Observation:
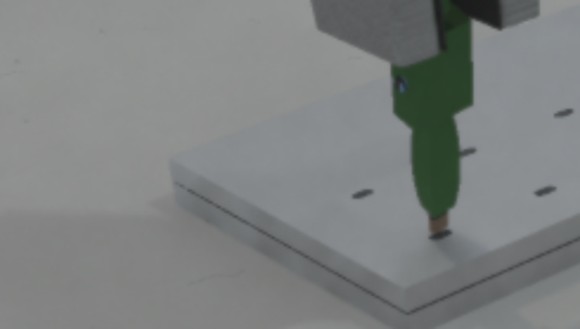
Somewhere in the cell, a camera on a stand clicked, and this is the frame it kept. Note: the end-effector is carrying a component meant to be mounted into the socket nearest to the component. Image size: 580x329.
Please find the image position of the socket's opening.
(440, 235)
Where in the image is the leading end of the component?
(438, 227)
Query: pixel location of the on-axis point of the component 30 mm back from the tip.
(433, 97)
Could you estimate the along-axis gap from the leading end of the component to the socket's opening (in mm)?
0.6 mm
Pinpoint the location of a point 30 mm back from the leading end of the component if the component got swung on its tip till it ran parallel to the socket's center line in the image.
(419, 65)
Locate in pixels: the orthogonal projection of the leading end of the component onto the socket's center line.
(440, 232)
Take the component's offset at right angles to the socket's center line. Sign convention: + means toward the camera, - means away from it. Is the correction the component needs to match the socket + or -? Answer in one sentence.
The correction is +.
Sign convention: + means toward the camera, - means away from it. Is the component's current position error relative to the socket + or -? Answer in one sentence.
The error is -.
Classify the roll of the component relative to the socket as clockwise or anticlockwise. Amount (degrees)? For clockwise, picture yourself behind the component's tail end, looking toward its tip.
Can't tell exactly from this view: somewhere between 28° clockwise and 21° anticlockwise. I'd look again from closer, or from another side.
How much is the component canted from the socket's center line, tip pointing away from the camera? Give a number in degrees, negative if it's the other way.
19
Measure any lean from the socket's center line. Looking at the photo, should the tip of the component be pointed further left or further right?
It should be pointed further right.
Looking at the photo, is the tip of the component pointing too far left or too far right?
It's pointing too far left.
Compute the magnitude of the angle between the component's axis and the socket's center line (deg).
19°
